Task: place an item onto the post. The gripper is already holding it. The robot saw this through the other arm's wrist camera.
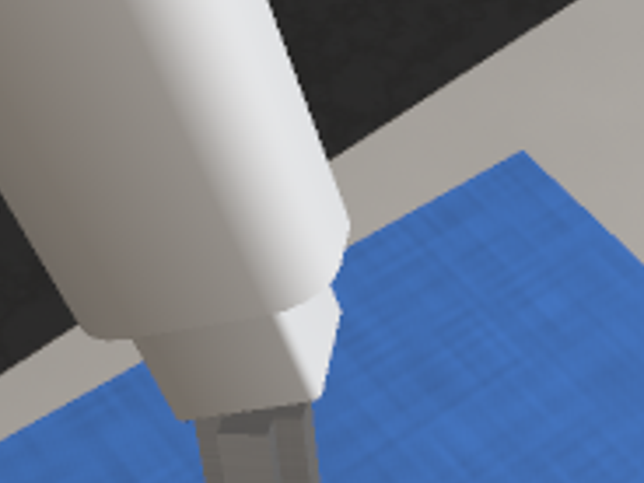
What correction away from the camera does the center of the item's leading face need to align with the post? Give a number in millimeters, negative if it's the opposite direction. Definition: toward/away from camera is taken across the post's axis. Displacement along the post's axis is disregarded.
-0.9

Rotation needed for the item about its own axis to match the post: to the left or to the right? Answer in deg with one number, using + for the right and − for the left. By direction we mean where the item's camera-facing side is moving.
2

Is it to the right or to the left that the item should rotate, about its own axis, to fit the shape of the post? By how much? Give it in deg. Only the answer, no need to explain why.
Right, 2°

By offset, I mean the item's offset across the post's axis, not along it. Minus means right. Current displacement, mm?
-1.4 mm

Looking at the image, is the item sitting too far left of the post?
No

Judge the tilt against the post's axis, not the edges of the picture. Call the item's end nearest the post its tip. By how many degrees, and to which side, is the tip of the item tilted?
15° to the right

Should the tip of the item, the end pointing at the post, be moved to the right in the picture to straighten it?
No

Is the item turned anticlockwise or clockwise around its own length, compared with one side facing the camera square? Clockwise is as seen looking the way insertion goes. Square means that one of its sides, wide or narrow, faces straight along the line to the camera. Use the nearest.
Clockwise

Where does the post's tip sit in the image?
(252, 403)

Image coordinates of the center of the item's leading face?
(261, 364)

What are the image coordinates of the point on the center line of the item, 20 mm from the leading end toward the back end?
(177, 187)

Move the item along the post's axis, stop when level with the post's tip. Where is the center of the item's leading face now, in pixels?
(266, 397)

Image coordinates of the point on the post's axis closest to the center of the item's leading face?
(248, 371)
